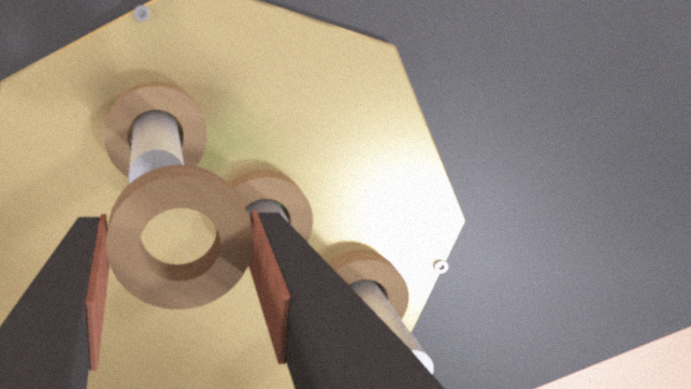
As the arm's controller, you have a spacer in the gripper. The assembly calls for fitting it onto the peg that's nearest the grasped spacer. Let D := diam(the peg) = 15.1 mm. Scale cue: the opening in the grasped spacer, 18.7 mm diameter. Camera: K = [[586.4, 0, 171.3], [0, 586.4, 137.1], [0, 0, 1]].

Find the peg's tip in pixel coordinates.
(157, 176)
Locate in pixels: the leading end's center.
(178, 229)
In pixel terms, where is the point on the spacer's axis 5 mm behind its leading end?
(179, 239)
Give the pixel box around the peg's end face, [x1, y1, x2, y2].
[129, 149, 185, 202]
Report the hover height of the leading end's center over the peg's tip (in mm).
16.5
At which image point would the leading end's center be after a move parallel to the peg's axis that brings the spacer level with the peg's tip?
(175, 204)
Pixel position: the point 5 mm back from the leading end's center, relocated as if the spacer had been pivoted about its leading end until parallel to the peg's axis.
(179, 239)
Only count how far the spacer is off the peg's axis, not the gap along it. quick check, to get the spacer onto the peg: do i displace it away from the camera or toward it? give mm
toward the camera, 8.2 mm
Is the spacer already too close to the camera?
No
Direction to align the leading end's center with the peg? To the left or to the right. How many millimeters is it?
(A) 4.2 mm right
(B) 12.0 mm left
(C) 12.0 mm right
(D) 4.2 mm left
D
